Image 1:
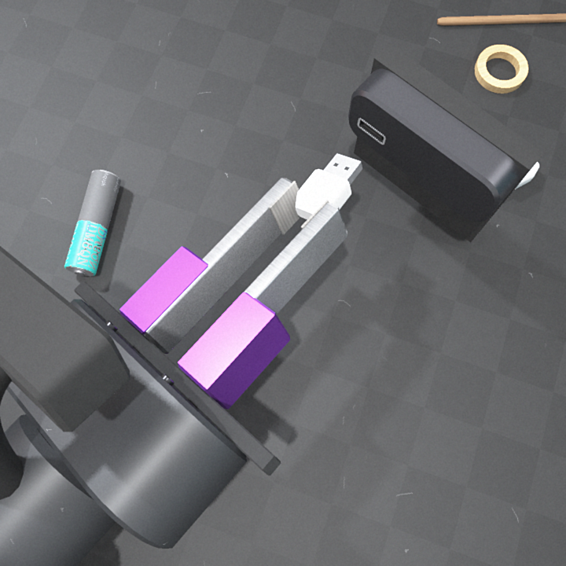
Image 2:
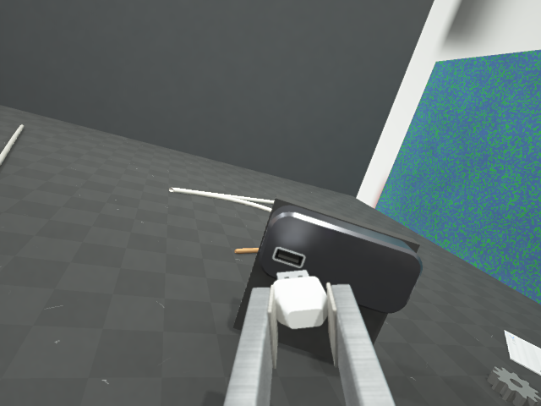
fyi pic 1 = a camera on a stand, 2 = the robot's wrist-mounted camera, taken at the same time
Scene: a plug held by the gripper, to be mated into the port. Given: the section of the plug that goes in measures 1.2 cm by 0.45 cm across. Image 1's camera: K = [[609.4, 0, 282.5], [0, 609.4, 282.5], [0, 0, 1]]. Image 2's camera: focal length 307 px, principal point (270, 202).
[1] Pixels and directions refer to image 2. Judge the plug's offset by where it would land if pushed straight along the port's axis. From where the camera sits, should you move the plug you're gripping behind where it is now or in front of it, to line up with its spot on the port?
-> In front
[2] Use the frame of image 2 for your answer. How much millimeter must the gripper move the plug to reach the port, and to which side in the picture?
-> 1.3 mm to the left
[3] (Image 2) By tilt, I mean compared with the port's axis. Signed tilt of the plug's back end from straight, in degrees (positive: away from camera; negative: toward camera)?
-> -3.3°
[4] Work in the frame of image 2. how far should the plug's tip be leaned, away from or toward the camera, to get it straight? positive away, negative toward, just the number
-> -3.3°
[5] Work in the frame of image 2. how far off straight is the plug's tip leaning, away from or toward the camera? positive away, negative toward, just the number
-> +3.3°
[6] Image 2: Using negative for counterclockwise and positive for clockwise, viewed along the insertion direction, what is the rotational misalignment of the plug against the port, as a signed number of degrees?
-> -21.9°
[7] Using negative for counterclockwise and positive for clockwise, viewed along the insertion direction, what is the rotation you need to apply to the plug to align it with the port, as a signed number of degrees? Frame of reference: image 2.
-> +21.9°
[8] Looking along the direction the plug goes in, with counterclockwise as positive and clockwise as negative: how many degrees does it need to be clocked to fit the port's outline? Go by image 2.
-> -21.9°
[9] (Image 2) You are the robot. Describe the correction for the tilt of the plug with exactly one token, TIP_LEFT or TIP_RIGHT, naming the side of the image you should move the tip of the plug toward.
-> TIP_RIGHT
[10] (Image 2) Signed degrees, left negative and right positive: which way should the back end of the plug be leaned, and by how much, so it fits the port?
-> -7.5°
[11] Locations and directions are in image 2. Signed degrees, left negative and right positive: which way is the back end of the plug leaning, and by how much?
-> +7.5°
